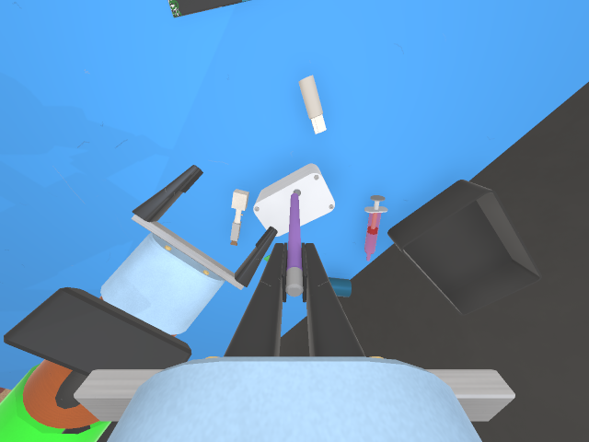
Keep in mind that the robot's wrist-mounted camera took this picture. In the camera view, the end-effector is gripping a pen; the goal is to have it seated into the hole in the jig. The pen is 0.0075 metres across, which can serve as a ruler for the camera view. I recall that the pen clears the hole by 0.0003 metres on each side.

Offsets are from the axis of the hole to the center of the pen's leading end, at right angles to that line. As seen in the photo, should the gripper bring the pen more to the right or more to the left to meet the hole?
It should bring it more to the right.
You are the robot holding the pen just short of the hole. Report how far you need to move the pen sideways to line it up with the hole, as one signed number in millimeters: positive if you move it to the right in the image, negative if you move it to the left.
+2.2 mm
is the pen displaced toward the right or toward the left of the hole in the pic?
toward the left
